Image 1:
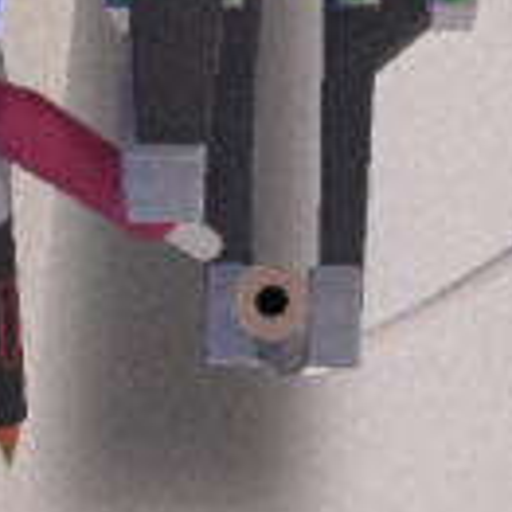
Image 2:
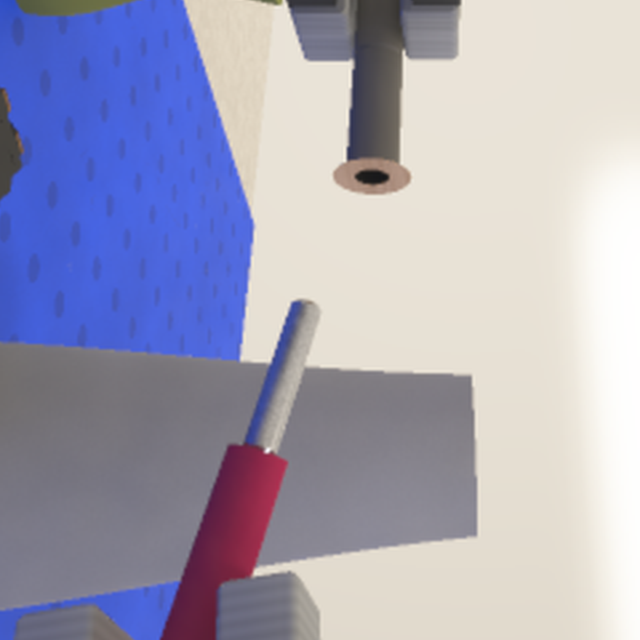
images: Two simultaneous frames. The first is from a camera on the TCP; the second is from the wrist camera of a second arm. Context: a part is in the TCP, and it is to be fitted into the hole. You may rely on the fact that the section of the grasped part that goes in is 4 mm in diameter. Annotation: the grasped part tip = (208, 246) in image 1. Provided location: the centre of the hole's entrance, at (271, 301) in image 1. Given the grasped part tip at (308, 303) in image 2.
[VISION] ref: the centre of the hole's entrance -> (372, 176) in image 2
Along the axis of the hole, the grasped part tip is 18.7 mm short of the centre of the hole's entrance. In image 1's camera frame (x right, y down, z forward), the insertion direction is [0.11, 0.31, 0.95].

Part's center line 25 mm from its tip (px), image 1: (129, 195)
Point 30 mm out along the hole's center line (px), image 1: (253, 244)
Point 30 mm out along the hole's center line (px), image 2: (360, 403)
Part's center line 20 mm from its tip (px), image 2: (251, 472)
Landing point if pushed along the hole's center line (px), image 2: (319, 167)
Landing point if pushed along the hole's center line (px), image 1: (223, 281)

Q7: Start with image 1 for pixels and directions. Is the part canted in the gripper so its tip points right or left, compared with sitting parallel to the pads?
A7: Right

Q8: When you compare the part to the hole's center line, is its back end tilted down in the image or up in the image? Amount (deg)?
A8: 1° down

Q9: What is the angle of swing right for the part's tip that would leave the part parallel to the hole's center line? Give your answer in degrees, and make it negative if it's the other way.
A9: -14

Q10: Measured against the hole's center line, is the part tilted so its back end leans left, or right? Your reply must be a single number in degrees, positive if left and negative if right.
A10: 14

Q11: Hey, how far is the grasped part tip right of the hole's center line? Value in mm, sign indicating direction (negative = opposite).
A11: -6.7

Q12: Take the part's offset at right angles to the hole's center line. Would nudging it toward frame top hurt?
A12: Yes
